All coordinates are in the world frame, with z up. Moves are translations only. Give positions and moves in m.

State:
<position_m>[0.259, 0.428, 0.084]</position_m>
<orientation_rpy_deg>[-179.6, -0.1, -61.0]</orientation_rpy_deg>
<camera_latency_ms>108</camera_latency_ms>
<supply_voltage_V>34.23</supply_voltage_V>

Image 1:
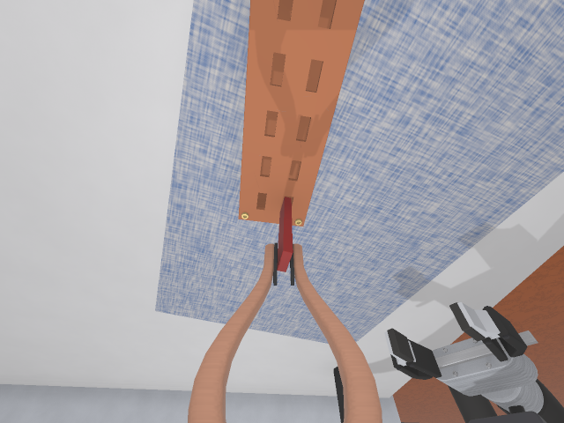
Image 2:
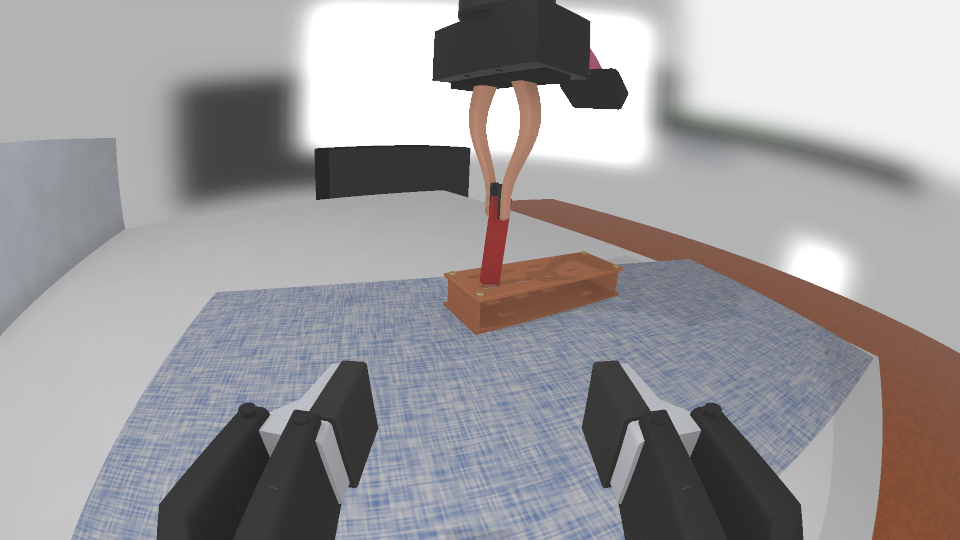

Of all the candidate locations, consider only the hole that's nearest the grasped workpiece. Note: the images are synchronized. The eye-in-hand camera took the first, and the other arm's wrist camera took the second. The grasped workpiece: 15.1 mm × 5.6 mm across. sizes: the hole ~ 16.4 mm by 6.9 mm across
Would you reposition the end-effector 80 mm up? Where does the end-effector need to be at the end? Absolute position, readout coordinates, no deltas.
[0.259, 0.428, 0.164]
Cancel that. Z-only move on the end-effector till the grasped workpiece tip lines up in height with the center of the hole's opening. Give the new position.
[0.259, 0.428, 0.082]
